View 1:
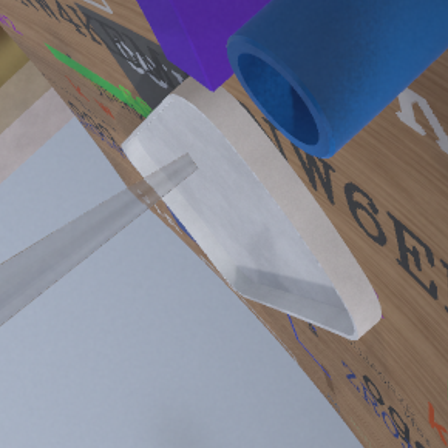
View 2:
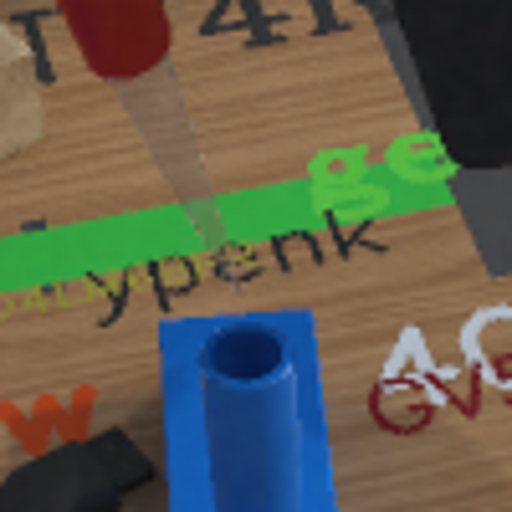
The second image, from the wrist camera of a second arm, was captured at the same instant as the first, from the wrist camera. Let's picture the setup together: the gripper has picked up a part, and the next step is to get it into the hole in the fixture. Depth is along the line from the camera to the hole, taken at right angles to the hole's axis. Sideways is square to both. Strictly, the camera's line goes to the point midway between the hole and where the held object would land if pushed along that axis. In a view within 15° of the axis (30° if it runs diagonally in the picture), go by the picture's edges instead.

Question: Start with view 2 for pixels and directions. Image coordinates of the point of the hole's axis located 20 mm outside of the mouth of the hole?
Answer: (238, 253)
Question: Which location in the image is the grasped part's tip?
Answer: (238, 290)
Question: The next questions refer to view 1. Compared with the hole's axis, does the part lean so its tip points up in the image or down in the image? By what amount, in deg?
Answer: down, 6 deg
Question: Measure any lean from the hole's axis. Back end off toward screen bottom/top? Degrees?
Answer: Toward screen top, 6°
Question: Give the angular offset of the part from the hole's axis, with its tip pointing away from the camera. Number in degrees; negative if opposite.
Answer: -14
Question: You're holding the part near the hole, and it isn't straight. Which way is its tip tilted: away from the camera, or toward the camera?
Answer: toward
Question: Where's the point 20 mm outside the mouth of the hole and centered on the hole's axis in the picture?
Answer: (140, 220)
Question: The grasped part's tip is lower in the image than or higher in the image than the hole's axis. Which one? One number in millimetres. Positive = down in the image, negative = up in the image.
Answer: -1
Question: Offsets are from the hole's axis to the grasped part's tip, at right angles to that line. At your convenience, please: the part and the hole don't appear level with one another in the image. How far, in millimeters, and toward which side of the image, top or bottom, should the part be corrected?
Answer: Toward the bottom, 1 mm
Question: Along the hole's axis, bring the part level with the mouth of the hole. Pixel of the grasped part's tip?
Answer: (273, 89)
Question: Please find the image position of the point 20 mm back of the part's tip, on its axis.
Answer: (39, 266)
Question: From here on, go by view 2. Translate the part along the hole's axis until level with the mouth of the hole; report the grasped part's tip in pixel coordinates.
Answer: (243, 349)
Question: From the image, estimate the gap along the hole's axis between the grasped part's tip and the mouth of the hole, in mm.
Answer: 12 mm
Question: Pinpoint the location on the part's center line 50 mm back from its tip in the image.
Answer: (129, 47)
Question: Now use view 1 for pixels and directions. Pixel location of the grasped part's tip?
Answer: (193, 160)
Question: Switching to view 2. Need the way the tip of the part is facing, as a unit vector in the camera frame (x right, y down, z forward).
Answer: [0.23, 0.41, 0.88]
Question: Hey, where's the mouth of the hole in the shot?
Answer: (246, 354)
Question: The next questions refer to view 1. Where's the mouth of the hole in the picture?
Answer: (278, 99)
